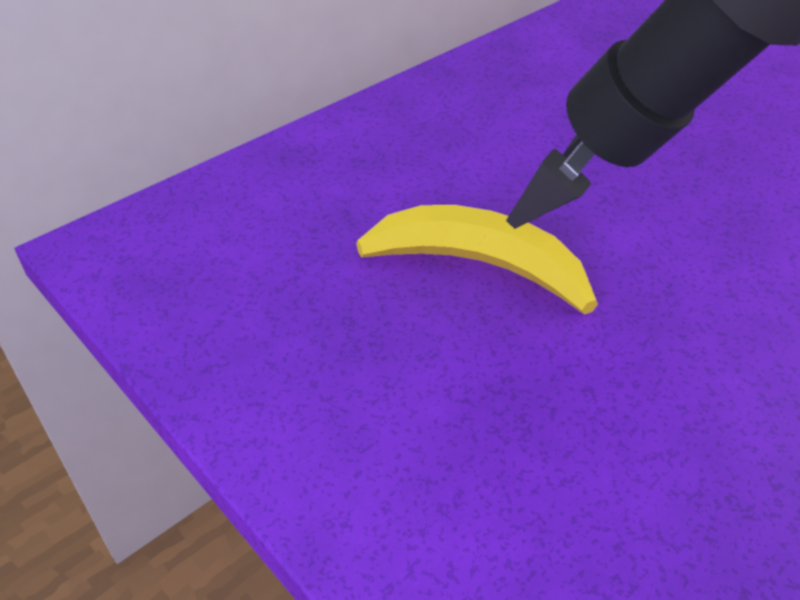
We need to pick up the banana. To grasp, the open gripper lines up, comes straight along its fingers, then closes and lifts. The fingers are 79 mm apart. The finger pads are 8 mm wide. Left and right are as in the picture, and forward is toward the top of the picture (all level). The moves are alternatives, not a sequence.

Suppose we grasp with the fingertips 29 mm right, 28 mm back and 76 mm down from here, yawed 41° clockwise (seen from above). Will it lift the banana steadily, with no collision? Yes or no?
No

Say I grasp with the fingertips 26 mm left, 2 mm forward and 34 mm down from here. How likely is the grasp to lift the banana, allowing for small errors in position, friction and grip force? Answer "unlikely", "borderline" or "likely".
borderline
